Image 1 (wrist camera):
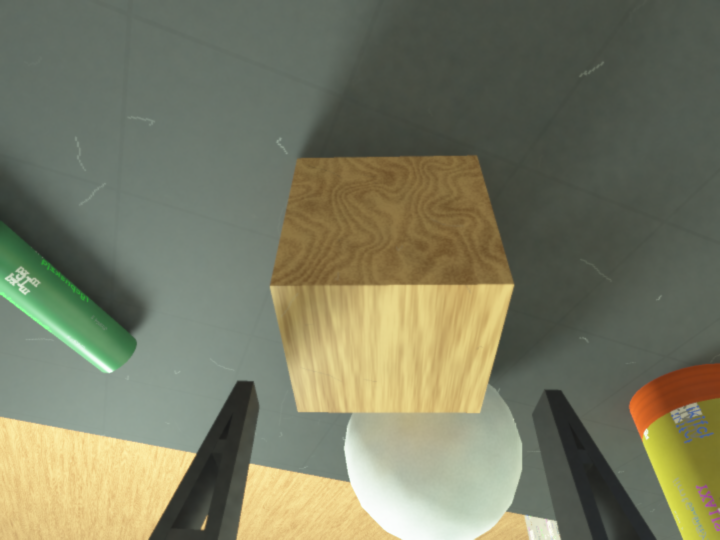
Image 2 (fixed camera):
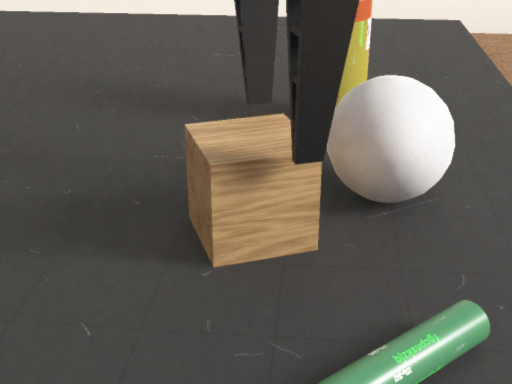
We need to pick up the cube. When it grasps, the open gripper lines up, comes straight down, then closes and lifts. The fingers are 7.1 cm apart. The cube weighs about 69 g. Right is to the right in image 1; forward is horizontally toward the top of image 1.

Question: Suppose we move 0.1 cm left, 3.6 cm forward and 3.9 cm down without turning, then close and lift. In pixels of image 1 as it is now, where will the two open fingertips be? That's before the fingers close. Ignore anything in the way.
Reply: (257, 184) and (531, 192)

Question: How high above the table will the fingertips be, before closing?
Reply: 1.0 cm

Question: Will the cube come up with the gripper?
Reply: Yes
